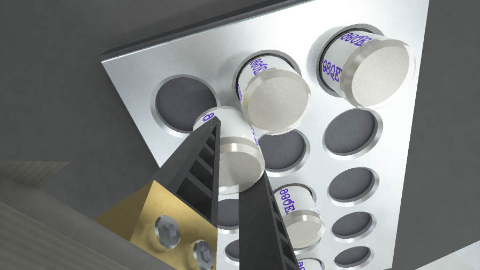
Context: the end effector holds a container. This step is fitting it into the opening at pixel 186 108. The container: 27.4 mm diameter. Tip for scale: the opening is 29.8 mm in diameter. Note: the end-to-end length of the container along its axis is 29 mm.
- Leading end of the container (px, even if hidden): [222, 128]
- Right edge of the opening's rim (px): [216, 112]
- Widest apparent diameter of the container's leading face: 50 px
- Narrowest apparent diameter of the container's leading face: 40 px
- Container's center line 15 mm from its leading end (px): [226, 150]
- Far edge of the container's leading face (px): [218, 147]
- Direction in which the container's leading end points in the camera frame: [-0.17, -0.62, 0.77]
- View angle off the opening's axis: 25°
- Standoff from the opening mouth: 8.7 mm
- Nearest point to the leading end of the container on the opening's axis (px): [183, 116]
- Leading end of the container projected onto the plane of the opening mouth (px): [222, 120]
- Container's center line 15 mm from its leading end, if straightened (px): [222, 146]
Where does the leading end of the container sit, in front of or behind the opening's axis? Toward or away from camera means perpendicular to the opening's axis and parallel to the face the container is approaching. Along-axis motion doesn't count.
Behind
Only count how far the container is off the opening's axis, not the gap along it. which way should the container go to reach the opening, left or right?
left
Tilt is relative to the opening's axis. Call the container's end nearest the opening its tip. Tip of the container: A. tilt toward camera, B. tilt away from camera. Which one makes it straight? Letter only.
B
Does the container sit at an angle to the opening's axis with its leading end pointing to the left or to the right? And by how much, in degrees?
7° left
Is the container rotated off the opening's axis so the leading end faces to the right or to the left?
Left
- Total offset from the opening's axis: 18.4 mm
